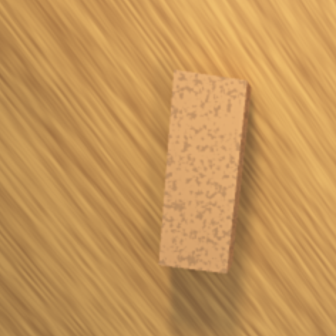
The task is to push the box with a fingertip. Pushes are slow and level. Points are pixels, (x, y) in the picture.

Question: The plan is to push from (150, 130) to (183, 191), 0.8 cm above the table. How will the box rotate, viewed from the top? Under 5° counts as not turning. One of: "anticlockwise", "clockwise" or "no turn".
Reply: anticlockwise
